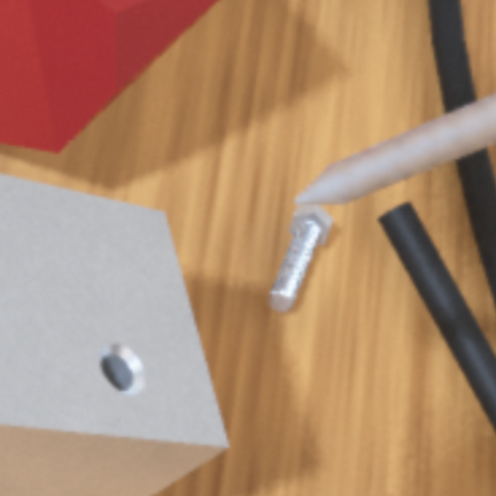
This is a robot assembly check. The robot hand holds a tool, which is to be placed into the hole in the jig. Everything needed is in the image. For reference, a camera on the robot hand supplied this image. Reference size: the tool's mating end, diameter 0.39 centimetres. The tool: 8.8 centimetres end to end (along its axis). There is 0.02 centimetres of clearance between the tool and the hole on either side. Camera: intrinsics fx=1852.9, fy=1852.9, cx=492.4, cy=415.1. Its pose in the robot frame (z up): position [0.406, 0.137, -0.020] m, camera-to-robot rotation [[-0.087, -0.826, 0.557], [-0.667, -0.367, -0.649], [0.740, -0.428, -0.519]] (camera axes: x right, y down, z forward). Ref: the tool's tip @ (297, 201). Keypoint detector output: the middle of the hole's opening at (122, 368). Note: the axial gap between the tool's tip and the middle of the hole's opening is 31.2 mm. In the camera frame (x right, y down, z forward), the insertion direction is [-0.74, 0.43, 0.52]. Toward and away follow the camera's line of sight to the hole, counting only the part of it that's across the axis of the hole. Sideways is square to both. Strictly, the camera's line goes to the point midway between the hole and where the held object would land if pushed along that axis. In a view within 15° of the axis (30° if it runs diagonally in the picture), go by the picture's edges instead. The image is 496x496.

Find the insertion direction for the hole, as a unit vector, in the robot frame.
[0.00, 0.00, -1.00]

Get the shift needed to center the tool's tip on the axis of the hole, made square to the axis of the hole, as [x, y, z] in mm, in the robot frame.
[-0.6, -4.2, 0.0]

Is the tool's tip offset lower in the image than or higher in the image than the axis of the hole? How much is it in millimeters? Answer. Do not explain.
Higher, 3.6 mm

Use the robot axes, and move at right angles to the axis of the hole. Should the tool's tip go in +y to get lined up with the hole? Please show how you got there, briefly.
Move down in the image ≈ 3.6 mm, along [-0.64, -0.77, 0.00]
Move away from the camera ≈ 2.3 mm, along [0.77, -0.64, 0.00]
y: 3.6 × -0.77 + 2.3 × -0.64 = -4.2 mm
Answer: No

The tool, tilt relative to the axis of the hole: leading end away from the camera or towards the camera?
Away

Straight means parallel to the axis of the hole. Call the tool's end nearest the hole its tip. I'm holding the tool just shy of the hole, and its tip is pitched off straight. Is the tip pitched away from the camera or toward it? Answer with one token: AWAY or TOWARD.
AWAY

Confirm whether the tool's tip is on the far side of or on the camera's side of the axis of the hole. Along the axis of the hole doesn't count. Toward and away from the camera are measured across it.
Camera's side

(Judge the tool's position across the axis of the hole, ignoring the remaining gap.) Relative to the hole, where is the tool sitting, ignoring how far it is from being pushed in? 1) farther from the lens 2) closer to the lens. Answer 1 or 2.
2
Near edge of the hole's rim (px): (111, 376)
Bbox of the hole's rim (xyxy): [105, 350, 138, 387]
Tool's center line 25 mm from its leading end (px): (490, 120)
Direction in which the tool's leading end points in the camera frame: [-0.73, 0.20, 0.65]
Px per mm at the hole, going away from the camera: 6.2
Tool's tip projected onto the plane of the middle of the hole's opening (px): (89, 348)
